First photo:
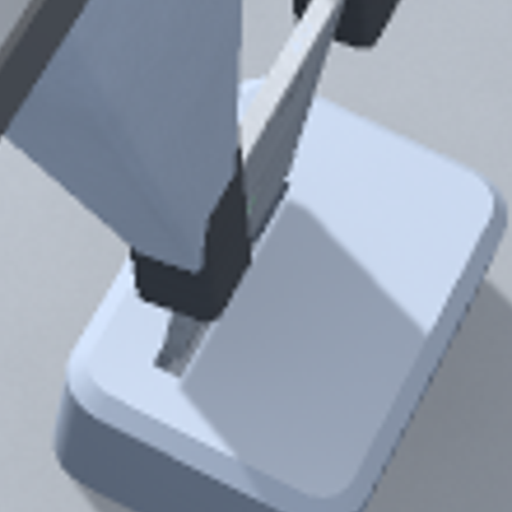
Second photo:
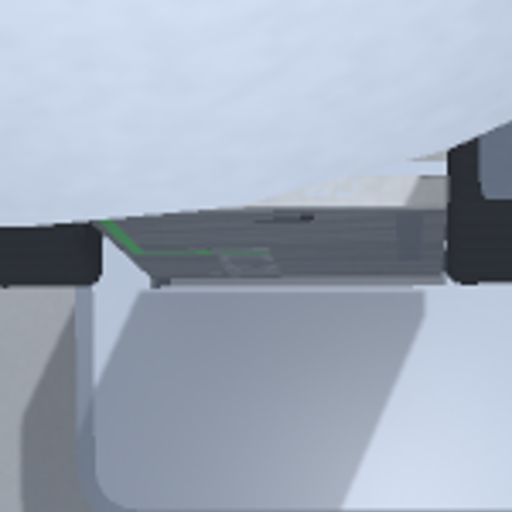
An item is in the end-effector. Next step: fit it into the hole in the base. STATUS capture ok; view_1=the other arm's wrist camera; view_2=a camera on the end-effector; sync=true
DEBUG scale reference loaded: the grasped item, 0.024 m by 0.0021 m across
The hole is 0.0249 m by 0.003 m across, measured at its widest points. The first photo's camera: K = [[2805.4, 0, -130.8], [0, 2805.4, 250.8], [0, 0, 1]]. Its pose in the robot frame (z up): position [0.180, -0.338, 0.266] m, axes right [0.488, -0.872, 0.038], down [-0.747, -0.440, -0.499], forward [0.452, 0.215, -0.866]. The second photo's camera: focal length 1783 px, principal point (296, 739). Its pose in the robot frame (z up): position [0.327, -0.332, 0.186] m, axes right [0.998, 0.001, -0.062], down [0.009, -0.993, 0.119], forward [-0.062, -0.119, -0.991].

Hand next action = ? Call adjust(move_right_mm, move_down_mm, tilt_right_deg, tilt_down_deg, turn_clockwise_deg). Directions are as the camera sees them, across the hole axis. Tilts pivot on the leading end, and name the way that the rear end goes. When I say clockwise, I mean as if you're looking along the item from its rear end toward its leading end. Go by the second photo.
adjust(0.0, 0.0, 0, 0, 0)

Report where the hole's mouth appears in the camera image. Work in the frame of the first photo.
(223, 272)

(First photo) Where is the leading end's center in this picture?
(226, 261)

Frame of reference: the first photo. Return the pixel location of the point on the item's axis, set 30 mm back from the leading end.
(277, 89)

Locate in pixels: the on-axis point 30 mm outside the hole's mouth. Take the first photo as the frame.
(273, 102)

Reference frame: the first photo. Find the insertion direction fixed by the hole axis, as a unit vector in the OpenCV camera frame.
[-0.04, 0.50, 0.87]

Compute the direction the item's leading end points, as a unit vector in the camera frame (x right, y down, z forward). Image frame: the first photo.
[-0.04, 0.50, 0.87]

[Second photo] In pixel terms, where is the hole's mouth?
(297, 268)

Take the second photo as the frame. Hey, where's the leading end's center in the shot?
(295, 264)

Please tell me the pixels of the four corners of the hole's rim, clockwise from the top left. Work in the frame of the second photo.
(149, 251), (446, 249), (445, 285), (150, 287)

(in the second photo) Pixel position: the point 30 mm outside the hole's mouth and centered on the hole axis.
(269, 205)

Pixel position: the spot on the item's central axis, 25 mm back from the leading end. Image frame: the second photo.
(271, 212)

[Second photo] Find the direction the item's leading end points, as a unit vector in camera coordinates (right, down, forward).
[0.07, -0.12, 0.99]

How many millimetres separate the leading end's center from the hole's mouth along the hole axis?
2 mm

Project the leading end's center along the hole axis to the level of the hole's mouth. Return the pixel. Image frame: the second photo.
(296, 268)

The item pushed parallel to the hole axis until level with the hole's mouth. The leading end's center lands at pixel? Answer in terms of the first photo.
(222, 272)
